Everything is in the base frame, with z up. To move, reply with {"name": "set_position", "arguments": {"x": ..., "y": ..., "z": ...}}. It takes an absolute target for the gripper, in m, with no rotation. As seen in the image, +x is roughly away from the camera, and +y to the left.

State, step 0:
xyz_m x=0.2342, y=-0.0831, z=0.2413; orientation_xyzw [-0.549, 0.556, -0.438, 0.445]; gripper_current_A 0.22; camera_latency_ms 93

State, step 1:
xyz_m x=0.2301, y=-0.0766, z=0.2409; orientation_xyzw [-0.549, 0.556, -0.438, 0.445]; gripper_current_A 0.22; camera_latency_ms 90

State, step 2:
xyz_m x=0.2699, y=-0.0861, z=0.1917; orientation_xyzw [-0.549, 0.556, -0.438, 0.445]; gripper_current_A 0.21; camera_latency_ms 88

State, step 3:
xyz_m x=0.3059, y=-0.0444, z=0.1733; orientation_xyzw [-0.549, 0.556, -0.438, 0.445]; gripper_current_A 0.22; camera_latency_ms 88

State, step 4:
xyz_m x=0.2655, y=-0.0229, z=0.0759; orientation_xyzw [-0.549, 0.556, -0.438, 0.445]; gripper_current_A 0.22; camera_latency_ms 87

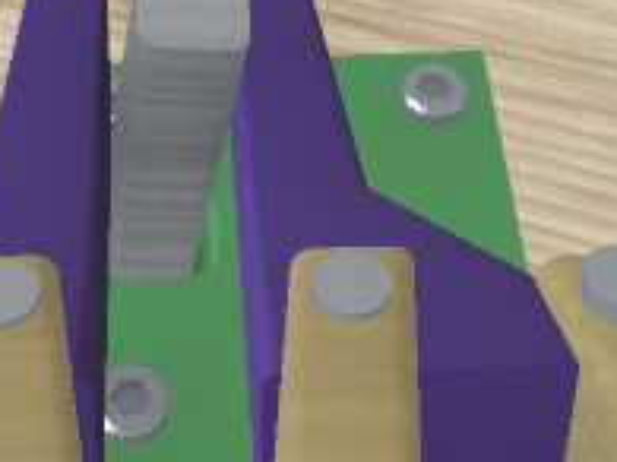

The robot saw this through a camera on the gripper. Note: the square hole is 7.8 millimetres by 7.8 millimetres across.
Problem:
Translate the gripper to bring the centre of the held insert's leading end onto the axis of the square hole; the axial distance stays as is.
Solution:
{"name": "set_position", "arguments": {"x": 0.2716, "y": -0.0250, "z": 0.0759}}
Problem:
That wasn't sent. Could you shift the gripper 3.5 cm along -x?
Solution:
{"name": "set_position", "arguments": {"x": 0.2305, "y": -0.0229, "z": 0.0759}}
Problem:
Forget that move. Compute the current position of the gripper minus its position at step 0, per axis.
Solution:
x=0.0313, y=0.0602, z=-0.1654
